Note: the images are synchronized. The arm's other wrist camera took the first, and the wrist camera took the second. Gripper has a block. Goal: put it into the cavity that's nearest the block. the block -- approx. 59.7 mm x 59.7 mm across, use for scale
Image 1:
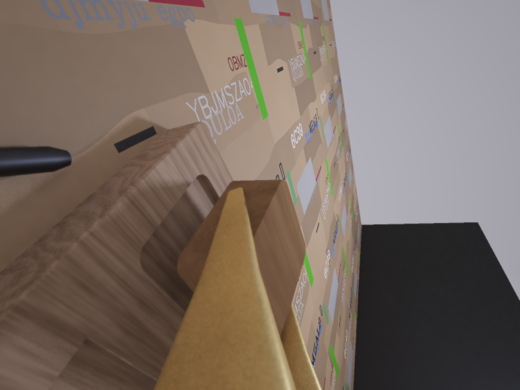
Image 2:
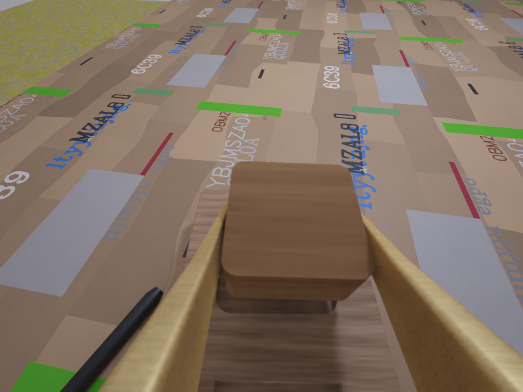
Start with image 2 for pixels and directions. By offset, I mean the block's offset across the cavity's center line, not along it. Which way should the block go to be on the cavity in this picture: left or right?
left

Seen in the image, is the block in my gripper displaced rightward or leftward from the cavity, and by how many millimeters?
Rightward, 5.6 mm

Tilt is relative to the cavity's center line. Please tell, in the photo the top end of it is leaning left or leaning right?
right

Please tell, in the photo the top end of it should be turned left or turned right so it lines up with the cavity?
left

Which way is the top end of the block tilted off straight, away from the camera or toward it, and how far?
Toward the camera, 4 degrees

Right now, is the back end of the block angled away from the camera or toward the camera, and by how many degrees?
Toward the camera, 4 degrees

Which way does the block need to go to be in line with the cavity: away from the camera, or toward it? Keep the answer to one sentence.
It needs to go toward the camera.

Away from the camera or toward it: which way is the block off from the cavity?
away
